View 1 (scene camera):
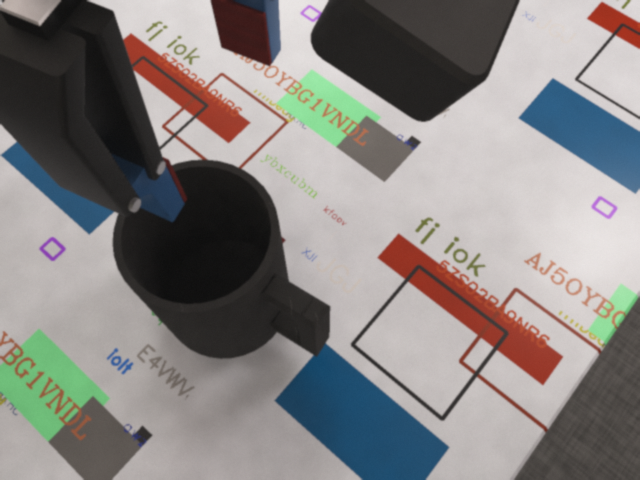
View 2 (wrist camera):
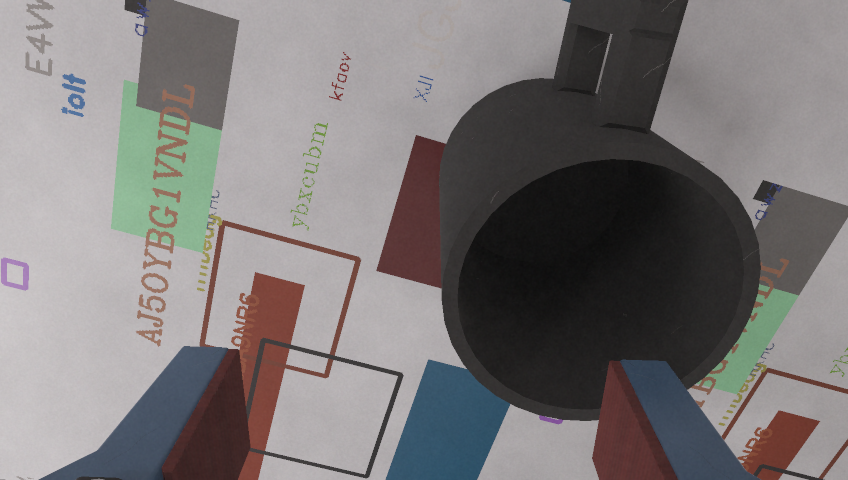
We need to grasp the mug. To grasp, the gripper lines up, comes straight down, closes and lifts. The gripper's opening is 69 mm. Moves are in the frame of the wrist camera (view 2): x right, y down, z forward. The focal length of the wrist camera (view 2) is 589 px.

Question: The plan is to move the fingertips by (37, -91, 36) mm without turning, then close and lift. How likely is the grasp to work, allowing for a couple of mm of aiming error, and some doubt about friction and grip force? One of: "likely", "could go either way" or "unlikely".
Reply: likely

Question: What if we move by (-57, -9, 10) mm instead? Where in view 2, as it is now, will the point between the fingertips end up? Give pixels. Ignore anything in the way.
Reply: (153, 350)

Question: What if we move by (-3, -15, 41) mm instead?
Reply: (411, 306)

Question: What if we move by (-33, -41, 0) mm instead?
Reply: (253, 196)

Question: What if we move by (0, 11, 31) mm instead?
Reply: (422, 414)

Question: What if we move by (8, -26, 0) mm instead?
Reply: (462, 273)

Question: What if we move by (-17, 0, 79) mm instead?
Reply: (372, 337)

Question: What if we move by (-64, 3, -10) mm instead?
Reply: (63, 439)
